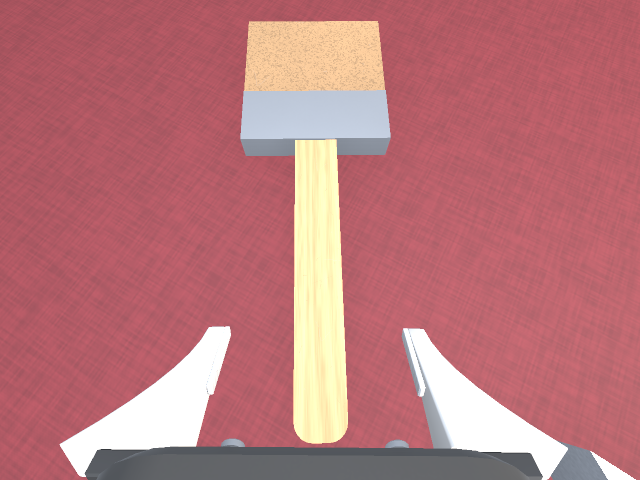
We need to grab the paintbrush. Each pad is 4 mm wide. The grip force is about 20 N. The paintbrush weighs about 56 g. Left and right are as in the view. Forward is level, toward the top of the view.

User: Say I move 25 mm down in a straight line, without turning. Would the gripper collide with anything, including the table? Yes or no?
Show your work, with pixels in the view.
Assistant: Path of the gripper's tip: (316, 331) to (316, 336)
Height above the table: 14 mm to -11 mm
After 13 mm, a finger hits the table at (394, 338).
Answer: Yes
